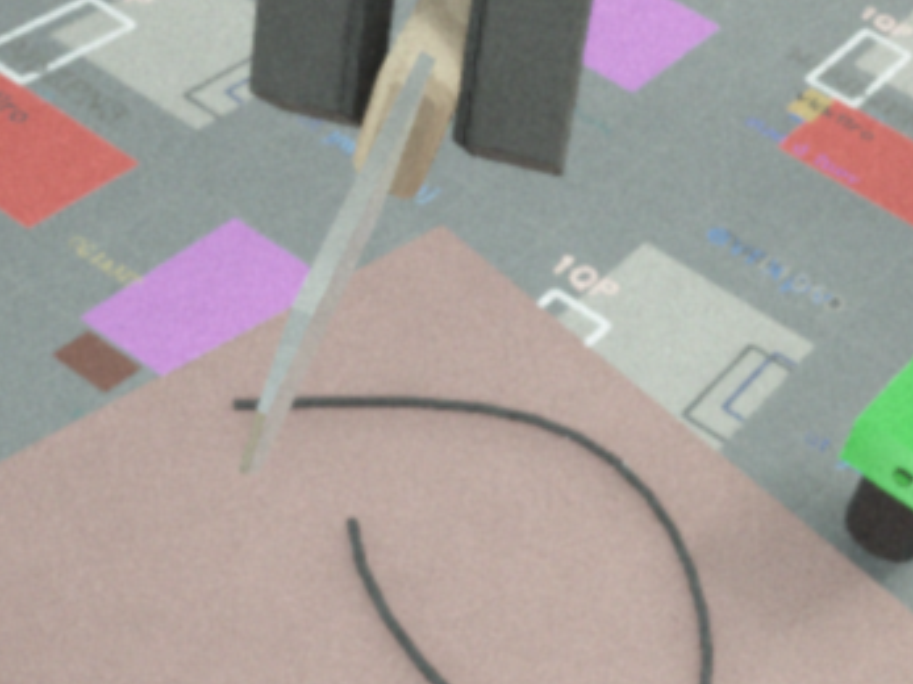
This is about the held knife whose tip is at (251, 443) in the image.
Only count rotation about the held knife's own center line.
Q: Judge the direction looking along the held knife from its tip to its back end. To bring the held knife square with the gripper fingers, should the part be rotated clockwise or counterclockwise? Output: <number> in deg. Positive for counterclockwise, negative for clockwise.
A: 19
